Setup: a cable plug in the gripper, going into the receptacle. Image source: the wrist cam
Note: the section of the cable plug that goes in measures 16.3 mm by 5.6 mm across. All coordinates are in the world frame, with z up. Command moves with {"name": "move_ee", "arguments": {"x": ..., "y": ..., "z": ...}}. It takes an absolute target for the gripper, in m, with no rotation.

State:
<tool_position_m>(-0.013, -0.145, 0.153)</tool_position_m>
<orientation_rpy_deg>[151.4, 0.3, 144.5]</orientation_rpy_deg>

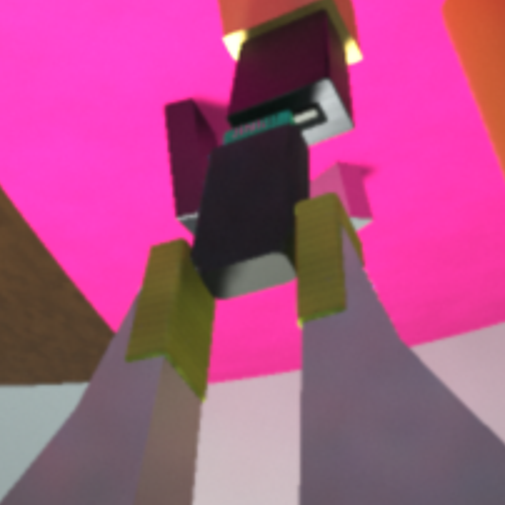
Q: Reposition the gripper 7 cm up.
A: {"name": "move_ee", "arguments": {"x": -0.013, "y": -0.145, "z": 0.223}}
